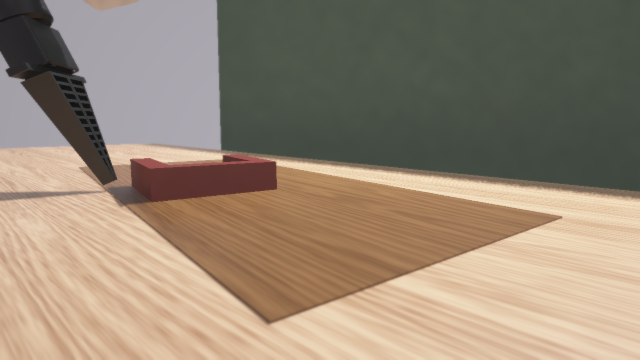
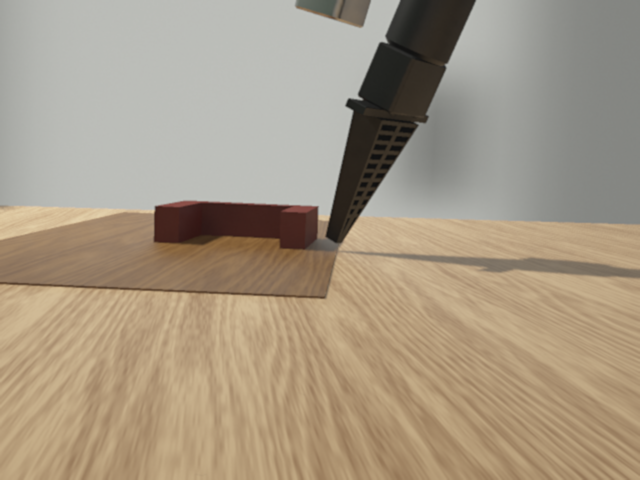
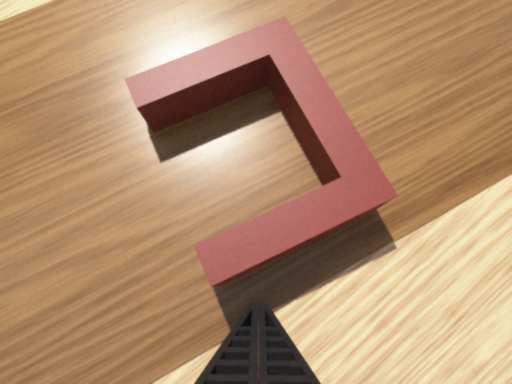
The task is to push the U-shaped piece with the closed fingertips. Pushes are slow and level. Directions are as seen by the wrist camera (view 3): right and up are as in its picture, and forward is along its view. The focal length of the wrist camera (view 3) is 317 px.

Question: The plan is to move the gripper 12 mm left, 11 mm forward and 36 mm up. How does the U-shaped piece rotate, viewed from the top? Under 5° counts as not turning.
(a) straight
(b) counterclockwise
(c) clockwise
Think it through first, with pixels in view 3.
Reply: The push goes from (258, 314) to (234, 230).
In view 3, it goes mostly up.
The center of mass is at (271, 137). Projected to the push's height, it's at (271, 142).
The push's line passes left of the center of mass.
Pushing up, left of the center of mass, turns it clockwise.
Answer: c

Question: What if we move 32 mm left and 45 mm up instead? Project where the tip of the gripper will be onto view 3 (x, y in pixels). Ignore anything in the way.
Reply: (186, 213)

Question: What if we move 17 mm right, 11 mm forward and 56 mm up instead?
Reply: (294, 188)
